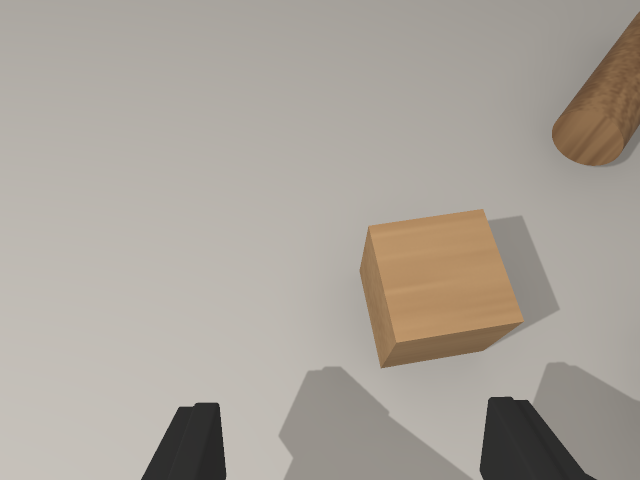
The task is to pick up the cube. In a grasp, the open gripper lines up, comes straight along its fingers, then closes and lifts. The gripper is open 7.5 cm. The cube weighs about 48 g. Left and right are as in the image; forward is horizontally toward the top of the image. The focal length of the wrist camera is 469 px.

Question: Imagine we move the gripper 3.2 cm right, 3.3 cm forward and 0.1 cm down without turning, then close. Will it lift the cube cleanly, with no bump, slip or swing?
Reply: No.

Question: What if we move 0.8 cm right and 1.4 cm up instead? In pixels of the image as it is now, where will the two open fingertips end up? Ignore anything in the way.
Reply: [244, 437] and [529, 431]

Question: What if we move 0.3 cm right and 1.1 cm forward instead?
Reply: [236, 398] and [487, 393]
